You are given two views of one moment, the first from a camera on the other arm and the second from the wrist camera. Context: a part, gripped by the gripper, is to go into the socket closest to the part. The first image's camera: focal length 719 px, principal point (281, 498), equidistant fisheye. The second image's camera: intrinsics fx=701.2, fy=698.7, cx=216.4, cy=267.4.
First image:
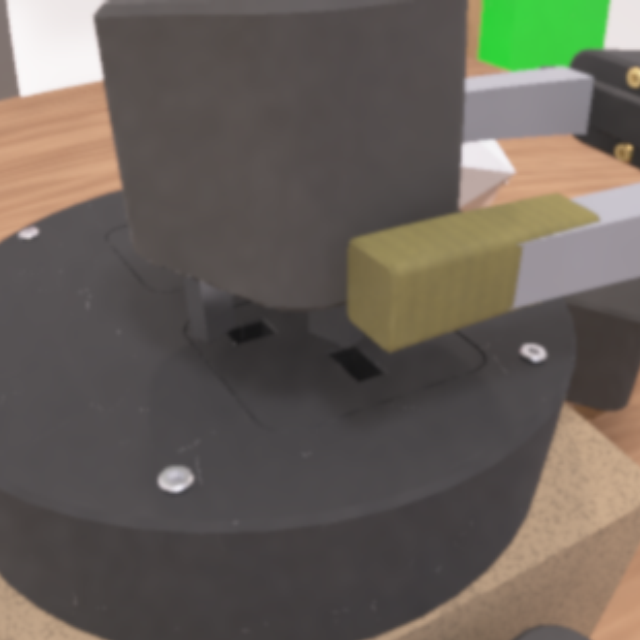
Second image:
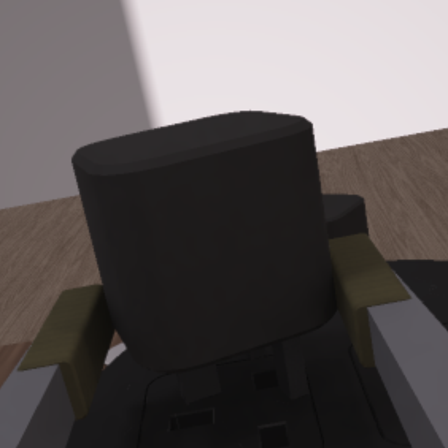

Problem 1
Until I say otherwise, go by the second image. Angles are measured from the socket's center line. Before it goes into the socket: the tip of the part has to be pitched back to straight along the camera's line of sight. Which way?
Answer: Away from the lens
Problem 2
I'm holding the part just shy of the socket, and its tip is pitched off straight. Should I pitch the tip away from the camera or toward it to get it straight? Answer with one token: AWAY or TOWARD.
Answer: AWAY
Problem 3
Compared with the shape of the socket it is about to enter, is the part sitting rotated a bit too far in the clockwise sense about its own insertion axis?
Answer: No
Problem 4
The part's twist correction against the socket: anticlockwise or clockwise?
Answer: The twist correction is clockwise.
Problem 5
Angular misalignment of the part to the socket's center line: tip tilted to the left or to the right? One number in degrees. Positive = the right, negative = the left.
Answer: -1
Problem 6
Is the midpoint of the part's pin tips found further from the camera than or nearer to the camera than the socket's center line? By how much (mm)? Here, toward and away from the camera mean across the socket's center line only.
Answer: Further, 4.5 mm
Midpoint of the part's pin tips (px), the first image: (300, 322)
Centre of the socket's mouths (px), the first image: (332, 339)
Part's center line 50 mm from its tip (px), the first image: (282, 21)
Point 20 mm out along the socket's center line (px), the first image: (336, 233)
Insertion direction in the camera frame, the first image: [0.01, 0.70, 0.71]
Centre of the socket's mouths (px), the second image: (225, 412)
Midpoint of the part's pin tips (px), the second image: (233, 385)
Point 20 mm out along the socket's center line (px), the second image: (206, 331)
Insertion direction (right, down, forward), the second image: [0.20, 0.91, 0.36]
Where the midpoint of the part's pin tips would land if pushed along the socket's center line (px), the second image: (236, 398)
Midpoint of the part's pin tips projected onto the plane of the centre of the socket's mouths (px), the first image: (300, 340)
